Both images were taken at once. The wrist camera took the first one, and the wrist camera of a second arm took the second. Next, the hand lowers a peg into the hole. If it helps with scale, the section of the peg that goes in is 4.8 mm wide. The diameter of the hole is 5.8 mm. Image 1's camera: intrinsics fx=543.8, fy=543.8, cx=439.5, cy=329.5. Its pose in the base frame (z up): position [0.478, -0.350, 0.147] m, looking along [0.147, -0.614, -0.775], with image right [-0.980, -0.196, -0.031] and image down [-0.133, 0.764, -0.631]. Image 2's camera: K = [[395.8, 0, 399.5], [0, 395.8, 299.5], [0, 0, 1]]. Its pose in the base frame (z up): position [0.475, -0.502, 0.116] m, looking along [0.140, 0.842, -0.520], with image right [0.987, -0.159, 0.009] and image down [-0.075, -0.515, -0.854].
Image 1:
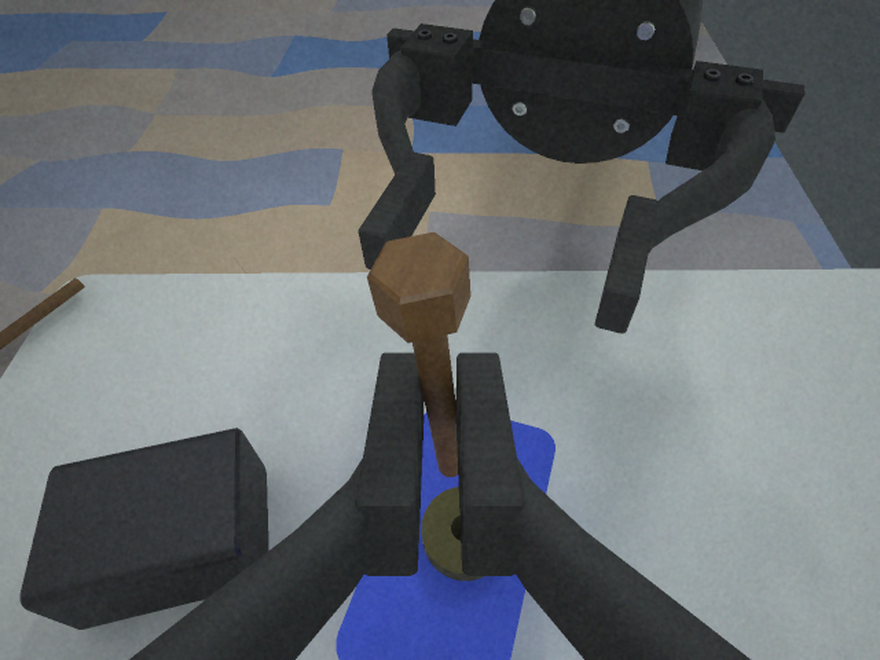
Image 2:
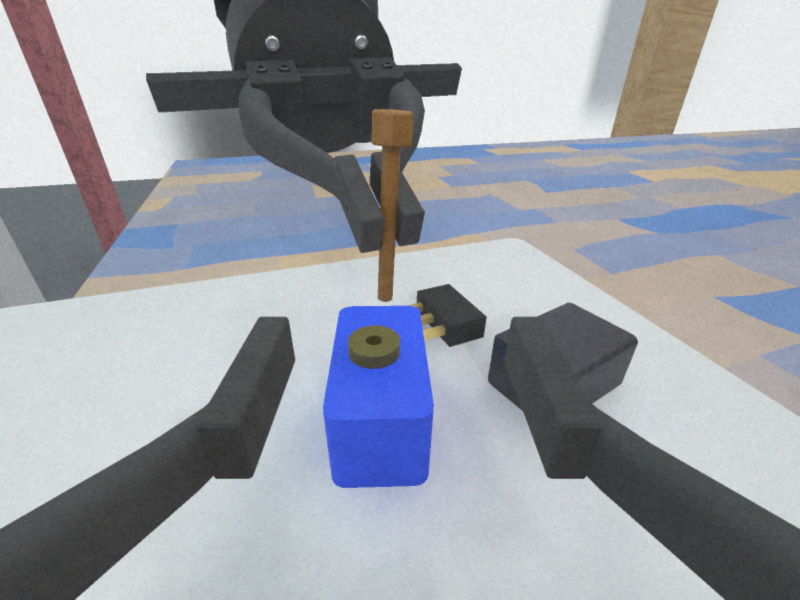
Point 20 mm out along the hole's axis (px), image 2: [372, 291]
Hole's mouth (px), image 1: [464, 527]
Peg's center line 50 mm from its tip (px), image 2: [392, 128]
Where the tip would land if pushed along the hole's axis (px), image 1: [452, 504]
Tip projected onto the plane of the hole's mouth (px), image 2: [385, 347]

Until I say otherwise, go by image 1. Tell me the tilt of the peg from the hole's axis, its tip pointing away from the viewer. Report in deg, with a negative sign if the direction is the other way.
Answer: +1

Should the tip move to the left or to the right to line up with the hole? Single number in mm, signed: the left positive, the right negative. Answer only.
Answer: -2.6

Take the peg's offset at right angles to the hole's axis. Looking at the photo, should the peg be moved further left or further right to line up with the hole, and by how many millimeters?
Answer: Further right, 2.6 mm
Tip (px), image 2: [385, 298]
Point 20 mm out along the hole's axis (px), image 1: [465, 489]
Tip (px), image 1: [450, 465]

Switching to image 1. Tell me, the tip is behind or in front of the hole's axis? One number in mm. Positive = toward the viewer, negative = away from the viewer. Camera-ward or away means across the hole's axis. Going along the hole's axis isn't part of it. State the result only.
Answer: -5.0

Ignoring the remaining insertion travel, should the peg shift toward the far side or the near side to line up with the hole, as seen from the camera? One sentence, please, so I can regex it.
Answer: It should shift toward the near side.

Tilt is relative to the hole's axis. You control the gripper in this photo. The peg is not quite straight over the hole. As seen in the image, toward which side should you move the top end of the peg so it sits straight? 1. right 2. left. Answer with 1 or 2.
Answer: 1
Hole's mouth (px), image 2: [374, 340]

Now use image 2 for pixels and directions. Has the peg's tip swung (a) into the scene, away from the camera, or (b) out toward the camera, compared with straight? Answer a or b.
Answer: b
